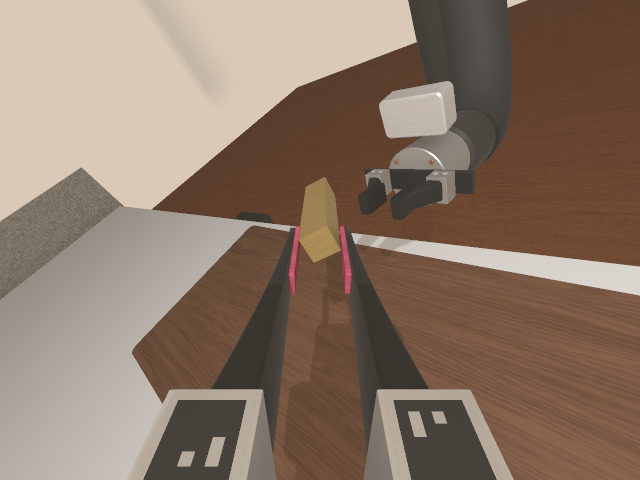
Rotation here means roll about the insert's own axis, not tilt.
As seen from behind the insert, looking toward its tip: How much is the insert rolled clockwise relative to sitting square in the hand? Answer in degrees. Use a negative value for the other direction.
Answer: -28
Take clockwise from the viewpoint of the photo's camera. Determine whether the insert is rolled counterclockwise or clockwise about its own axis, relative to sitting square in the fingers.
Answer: Counterclockwise
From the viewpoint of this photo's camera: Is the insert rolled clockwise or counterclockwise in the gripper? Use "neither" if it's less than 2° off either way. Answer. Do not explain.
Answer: Counterclockwise
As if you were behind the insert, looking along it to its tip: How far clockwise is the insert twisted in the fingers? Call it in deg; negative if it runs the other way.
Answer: -28
